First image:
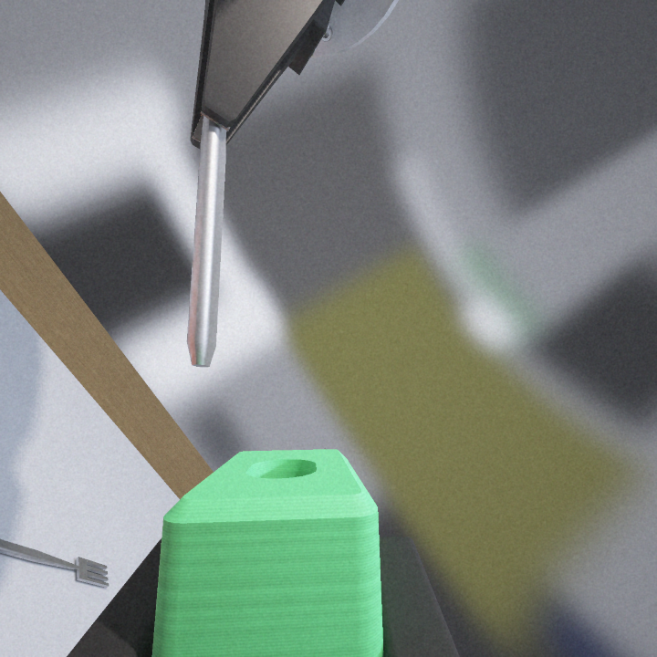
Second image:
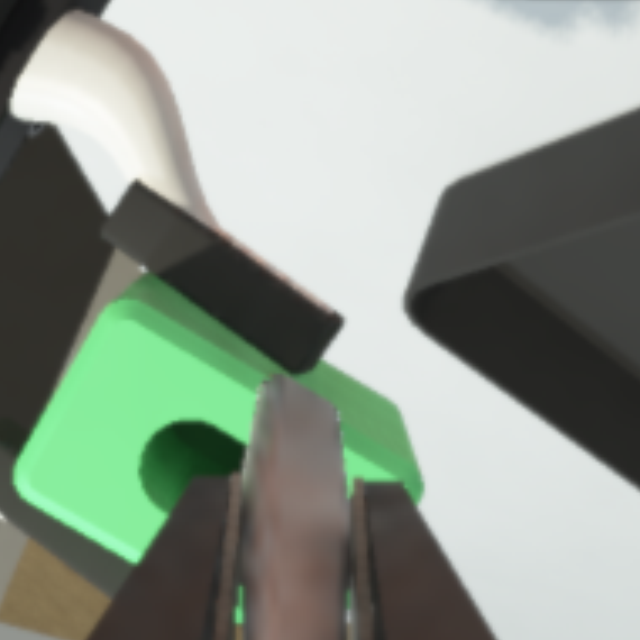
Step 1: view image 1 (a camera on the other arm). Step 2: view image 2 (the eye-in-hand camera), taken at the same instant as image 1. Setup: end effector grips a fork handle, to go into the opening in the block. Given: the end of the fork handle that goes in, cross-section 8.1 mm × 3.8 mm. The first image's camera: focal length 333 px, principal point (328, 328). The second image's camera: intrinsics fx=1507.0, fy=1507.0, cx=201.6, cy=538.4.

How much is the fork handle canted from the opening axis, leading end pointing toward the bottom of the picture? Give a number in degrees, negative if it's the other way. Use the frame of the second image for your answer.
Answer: 0
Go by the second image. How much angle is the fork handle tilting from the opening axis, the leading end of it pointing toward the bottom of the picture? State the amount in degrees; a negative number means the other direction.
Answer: 0
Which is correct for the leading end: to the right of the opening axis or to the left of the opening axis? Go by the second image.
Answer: Right
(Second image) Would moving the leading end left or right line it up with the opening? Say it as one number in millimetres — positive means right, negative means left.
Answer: -9.5
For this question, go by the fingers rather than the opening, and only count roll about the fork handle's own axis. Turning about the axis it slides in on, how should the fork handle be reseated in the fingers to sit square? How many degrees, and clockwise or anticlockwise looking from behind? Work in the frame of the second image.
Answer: 30 degrees anticlockwise
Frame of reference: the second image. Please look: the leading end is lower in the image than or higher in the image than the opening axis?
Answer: Higher
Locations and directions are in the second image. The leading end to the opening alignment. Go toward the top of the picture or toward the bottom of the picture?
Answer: Down
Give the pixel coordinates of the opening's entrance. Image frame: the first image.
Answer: (282, 467)
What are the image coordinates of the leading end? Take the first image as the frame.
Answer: (200, 365)
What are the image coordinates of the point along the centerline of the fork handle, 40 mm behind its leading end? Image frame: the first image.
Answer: (212, 170)
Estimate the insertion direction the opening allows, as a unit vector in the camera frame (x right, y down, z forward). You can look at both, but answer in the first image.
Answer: [0.01, 0.98, -0.20]
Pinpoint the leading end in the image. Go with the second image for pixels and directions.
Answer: (298, 399)
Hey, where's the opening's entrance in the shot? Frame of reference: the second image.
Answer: (208, 480)
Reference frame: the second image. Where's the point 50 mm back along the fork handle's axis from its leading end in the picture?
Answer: (295, 537)
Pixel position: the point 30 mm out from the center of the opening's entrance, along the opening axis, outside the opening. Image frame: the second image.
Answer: (186, 558)
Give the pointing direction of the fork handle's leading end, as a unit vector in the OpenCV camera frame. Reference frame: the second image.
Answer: [0.06, -0.26, 0.96]
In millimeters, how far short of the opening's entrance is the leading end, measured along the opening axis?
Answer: 17.1 mm
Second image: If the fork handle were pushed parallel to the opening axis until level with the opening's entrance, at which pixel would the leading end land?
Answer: (299, 370)
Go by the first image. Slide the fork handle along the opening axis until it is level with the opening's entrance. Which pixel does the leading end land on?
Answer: (194, 467)
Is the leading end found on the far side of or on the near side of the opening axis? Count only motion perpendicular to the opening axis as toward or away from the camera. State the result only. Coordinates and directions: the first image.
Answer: Far side
